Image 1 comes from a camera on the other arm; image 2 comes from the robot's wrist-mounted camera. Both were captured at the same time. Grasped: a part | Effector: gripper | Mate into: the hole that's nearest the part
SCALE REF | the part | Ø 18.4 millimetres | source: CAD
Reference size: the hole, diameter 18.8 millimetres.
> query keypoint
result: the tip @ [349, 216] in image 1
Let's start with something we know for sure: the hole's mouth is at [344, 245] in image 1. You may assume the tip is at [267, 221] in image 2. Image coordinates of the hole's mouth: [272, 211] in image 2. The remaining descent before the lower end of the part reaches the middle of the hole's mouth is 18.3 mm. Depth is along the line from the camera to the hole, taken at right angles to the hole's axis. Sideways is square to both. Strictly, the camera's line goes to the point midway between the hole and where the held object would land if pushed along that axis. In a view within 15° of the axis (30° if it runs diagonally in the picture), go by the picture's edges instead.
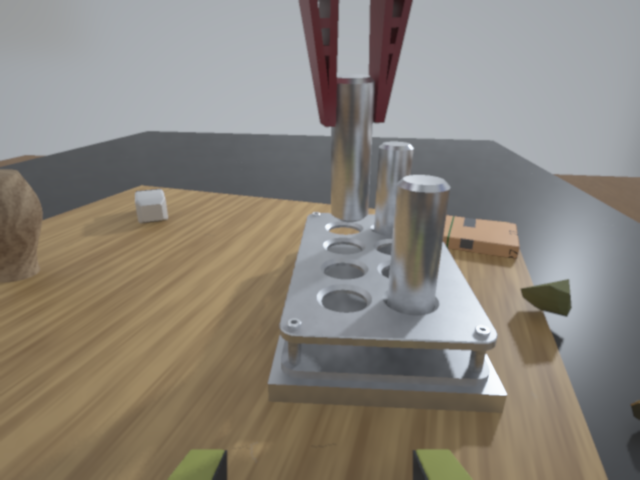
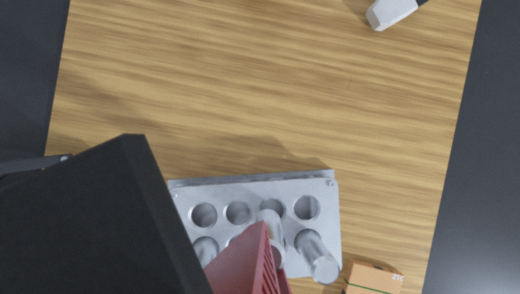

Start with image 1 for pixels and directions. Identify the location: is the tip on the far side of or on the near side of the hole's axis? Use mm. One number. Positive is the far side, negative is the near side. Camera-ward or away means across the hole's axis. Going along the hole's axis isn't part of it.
-5
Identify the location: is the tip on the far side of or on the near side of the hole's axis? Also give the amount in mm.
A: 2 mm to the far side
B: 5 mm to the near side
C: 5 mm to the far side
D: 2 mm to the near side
B
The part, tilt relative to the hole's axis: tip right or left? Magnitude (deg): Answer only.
Right, 1°
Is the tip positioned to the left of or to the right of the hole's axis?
Right
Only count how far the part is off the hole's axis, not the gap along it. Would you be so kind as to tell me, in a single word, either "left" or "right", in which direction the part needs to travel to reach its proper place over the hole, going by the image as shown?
left
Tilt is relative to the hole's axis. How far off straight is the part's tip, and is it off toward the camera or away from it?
6°, away from the camera
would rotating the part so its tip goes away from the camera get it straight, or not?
no
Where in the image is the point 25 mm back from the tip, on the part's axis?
[350, 167]
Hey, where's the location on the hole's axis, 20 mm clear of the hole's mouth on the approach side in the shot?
[345, 209]
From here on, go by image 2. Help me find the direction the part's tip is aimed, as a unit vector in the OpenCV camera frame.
[0.05, -0.03, 1.00]
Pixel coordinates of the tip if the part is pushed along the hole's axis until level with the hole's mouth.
[265, 214]
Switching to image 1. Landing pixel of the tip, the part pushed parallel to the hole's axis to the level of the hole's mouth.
[348, 249]
